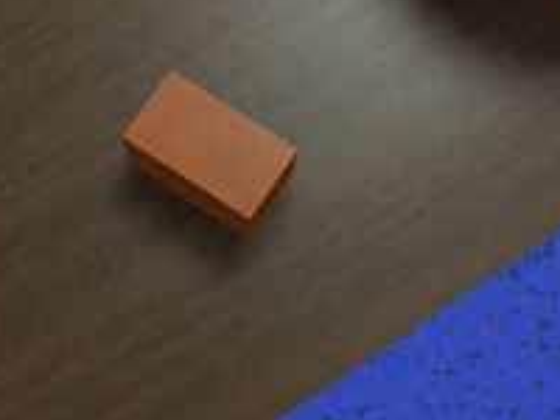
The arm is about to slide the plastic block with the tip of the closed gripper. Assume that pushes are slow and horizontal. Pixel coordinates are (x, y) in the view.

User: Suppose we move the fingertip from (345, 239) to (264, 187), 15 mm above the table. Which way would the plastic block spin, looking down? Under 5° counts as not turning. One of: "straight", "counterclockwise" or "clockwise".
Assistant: straight

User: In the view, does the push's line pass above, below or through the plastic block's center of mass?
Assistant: Through it

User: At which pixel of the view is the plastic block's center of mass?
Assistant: (210, 155)

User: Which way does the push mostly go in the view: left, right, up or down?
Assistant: left
